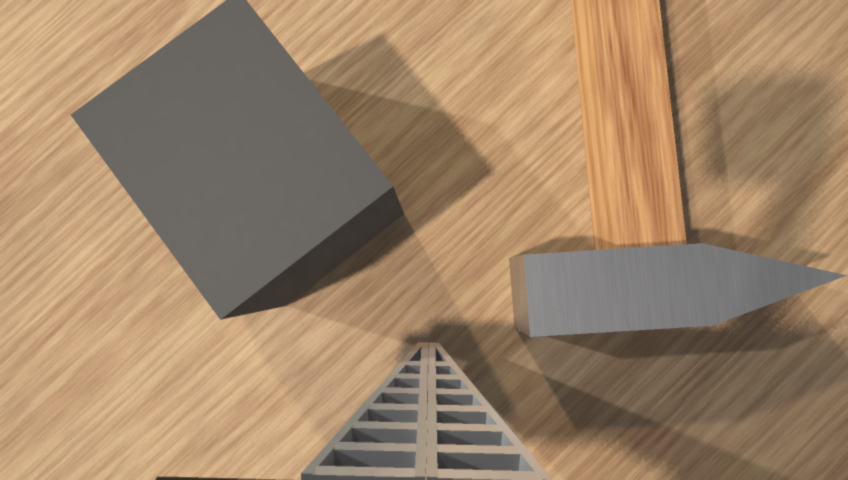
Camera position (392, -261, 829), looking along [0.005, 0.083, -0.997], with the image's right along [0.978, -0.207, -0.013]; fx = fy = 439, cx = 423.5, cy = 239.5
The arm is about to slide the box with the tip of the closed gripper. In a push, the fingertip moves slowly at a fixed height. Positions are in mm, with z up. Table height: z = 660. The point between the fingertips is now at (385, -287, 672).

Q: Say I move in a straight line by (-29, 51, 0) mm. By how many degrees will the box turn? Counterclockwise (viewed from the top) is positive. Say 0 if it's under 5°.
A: 0

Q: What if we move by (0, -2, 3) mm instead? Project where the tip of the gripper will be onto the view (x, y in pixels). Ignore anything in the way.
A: (429, 362)

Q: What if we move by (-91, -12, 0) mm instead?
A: (180, 442)

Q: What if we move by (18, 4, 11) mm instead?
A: (480, 337)
